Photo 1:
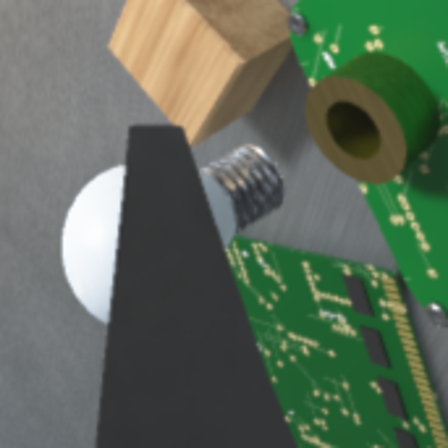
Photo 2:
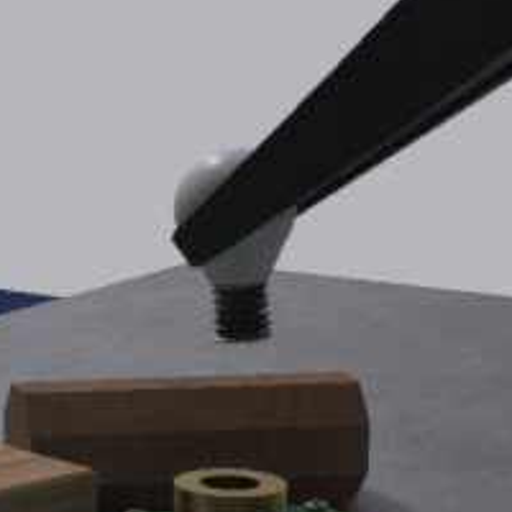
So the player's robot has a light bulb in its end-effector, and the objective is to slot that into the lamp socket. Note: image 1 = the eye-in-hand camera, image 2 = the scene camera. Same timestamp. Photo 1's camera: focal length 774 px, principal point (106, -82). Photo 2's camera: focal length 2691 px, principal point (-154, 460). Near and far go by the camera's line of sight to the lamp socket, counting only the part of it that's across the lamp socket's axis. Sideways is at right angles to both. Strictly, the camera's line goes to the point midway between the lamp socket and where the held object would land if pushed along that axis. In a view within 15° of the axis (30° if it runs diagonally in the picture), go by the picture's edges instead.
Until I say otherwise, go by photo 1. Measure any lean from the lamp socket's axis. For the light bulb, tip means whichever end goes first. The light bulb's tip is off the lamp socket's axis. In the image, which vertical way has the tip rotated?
Down

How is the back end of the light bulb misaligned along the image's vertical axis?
Tilted up

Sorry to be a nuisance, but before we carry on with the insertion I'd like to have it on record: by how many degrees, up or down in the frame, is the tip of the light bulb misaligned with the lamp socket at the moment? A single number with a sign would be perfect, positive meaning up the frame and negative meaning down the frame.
-5°

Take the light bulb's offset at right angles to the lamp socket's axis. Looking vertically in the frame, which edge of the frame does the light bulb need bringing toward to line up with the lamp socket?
The bottom edge

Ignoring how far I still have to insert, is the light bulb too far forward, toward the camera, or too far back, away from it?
It's too far forward.

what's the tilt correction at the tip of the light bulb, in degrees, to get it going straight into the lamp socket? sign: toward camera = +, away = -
-3°

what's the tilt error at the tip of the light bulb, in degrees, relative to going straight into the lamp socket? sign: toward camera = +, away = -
+3°

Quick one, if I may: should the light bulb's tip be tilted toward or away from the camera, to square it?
Away
